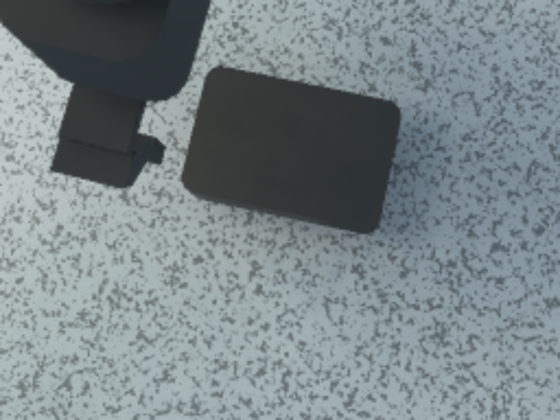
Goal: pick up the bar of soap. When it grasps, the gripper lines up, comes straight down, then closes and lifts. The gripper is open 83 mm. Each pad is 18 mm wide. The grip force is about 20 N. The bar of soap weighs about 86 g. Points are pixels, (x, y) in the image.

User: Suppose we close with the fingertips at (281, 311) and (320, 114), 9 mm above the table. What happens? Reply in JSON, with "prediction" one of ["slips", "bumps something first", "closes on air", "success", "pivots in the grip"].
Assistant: {"prediction": "bumps something first"}
